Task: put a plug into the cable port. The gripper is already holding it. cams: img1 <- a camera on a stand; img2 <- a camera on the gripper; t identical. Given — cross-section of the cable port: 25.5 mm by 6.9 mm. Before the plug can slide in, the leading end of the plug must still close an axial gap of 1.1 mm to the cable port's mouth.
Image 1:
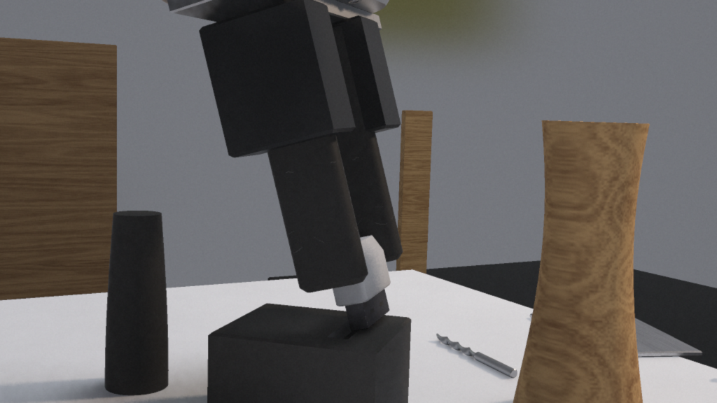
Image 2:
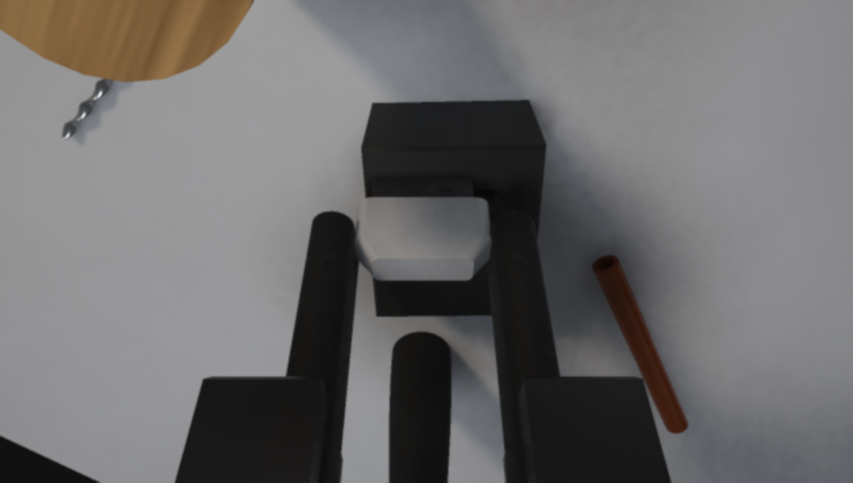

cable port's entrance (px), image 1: [349, 328]
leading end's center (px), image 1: [371, 320]
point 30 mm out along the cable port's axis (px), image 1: [352, 236]
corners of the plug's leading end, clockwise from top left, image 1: [350, 331], [373, 313], [389, 310], [368, 328]
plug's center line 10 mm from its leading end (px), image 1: [364, 291]
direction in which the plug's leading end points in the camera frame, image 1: [0.23, 0.97, 0.03]
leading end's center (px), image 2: [423, 187]
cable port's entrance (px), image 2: [456, 201]
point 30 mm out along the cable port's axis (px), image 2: [460, 268]
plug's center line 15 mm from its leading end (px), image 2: [423, 230]
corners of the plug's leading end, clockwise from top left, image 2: [373, 178], [472, 178], [471, 195], [375, 195]
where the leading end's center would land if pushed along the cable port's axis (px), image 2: [423, 185]
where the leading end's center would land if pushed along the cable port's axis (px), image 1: [371, 324]
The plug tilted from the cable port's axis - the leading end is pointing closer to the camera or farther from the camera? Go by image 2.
closer
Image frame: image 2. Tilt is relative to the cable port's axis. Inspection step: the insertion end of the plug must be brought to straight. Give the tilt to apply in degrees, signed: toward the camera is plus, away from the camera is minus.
-15°
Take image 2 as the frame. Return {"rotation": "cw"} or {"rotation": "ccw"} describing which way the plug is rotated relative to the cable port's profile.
{"rotation": "cw"}
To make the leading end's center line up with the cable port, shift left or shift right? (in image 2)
right
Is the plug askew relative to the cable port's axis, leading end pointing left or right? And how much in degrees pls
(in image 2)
0°
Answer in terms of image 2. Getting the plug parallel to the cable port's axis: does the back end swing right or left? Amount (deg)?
0°
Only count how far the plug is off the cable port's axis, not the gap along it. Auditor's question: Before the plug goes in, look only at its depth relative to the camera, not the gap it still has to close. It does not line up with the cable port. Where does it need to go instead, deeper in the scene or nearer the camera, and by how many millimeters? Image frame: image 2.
Deeper in the scene, 5.0 mm
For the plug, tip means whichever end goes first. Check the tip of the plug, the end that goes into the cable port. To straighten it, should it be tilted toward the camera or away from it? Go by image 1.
Away from it
